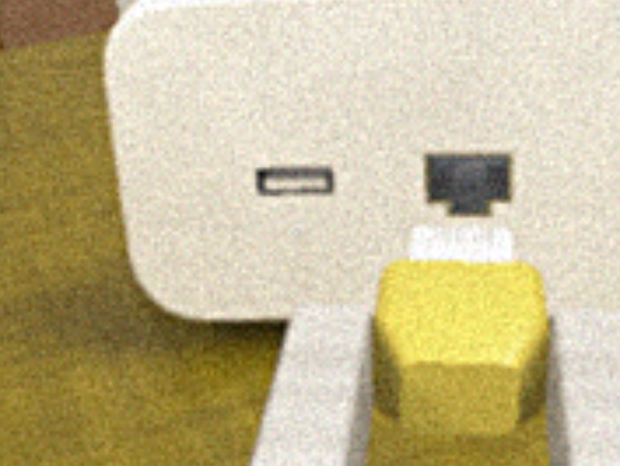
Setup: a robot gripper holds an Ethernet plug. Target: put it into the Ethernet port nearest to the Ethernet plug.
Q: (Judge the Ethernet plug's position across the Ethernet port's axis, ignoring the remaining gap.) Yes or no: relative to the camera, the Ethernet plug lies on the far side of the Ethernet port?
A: No
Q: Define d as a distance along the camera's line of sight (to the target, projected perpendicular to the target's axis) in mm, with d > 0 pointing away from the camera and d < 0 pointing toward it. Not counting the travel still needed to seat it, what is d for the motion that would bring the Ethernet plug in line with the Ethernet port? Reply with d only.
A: 5.3
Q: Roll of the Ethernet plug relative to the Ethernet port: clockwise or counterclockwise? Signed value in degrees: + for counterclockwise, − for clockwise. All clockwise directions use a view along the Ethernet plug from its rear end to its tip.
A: -2
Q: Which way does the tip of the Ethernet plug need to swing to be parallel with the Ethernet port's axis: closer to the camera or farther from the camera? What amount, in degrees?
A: farther, 1°
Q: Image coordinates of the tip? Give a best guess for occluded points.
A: (461, 251)
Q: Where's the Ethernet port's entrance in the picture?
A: (468, 178)
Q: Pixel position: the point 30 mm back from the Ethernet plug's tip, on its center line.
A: (460, 384)
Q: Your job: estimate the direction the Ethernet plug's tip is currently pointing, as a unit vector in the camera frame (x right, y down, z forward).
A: [0.02, -0.52, 0.85]
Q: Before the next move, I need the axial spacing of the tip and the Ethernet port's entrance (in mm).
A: 37.4 mm
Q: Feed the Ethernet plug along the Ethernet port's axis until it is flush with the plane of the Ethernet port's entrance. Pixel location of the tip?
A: (463, 145)
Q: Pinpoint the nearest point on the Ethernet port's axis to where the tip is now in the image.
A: (467, 290)
